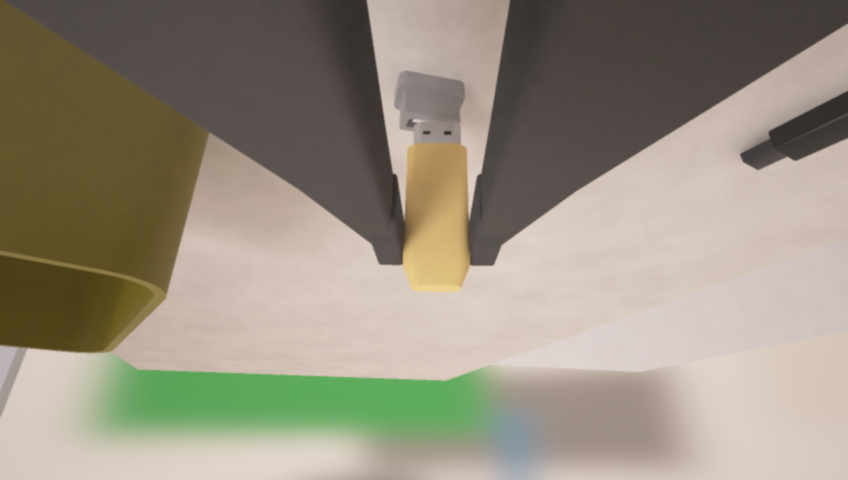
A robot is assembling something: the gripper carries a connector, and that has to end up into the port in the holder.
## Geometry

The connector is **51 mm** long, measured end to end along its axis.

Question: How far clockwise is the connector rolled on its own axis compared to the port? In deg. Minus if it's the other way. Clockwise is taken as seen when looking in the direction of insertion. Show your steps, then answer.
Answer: Across its leading end, its midline runs from [414, 125] to [460, 125]
Matched to the port, that would run from [414, 121] to [459, 129]
So it's rolled about 15° anticlockwise
Final answer: -15

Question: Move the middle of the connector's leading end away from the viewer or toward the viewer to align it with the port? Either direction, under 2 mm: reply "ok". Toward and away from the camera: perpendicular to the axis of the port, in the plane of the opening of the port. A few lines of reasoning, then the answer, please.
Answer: Leading end at [437, 125], port at [429, 125]
Gap along the axis ≈ 7.5 mm
Pushed straight in, it lands at [436, 106]
Its miss has a component of 18.5 px toward the viewer
Scale that way ≈ 2.15 px/mm
Offset = 18.5 / 2.15 = 8.6 mm
Final answer: away

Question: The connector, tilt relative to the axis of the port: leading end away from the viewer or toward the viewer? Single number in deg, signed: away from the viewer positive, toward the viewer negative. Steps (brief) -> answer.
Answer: Leading end at [437, 125]
50 mm back along its center line: [436, 286]
If it were straight, that would be at [441, 283]
The difference has a component of 3.2 px away from the viewer
At about 1.31 px/mm, that's 3.2 / 1.31 = 2.4 mm
Its back end leans asin(2.4 / 50) = 3° that way, so its leading end points toward the viewer
Final answer: -3
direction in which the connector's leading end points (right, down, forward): [0.02, -0.92, 0.39]
